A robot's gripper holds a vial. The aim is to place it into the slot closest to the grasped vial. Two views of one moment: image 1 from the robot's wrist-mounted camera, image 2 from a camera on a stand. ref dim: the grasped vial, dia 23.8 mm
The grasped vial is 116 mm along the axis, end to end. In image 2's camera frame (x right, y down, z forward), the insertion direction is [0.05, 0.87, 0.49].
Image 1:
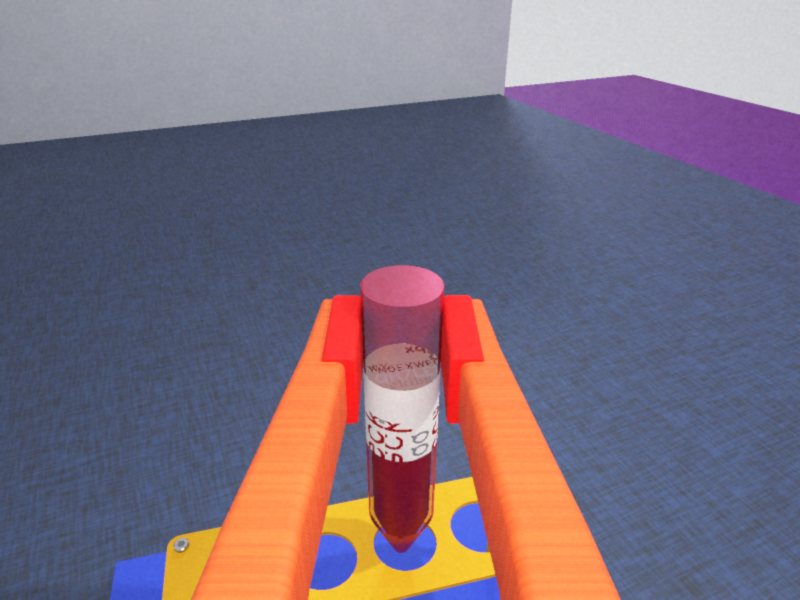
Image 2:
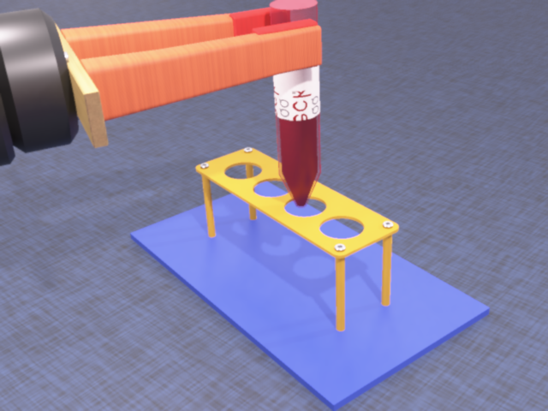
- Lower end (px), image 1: (401, 546)
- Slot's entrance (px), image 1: (405, 542)
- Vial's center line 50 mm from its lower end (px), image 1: (401, 452)
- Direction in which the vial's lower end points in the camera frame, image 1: [0.00, 0.86, 0.51]
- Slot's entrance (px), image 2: (305, 206)
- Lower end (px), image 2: (301, 205)
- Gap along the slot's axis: 0.1 mm
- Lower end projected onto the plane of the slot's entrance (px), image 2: (301, 205)
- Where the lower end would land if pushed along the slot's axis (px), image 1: (401, 546)
